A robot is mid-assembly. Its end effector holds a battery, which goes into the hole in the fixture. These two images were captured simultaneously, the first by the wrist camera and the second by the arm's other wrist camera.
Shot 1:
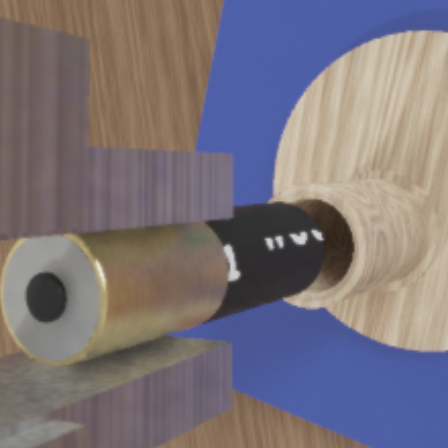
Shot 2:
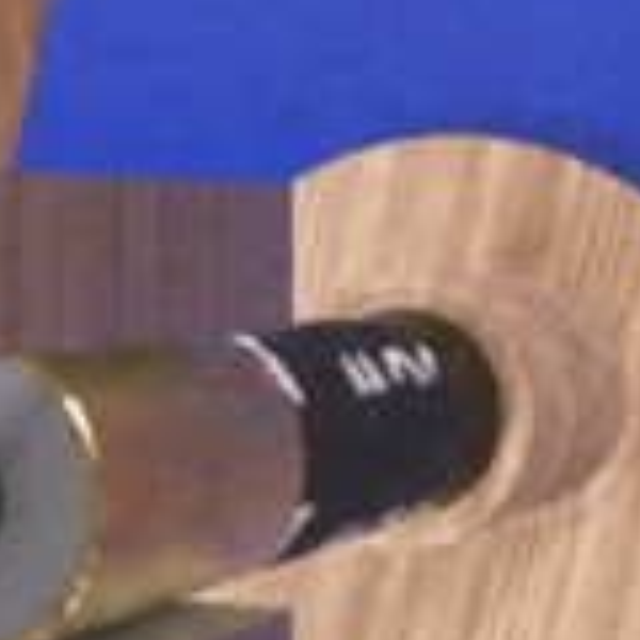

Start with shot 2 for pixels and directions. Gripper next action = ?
It's lined up and straight, so guide it straight in.

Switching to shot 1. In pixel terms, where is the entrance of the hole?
[306, 245]

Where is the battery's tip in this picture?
[281, 248]

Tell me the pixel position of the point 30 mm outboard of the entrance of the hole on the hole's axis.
[231, 261]

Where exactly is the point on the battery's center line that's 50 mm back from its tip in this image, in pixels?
[121, 281]

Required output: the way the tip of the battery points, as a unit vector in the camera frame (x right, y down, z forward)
[0.50, 0.01, 0.87]

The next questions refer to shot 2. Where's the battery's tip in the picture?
[358, 424]

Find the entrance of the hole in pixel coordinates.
[397, 412]

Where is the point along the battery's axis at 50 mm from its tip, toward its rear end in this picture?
[83, 477]

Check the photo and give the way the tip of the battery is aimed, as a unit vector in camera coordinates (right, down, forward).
[0.37, 0.06, 0.93]

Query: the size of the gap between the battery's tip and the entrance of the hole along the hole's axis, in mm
10.6 mm

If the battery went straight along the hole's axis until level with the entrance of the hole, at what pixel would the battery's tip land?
[399, 416]

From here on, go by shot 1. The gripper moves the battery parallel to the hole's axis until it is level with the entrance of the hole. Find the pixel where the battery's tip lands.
[305, 244]
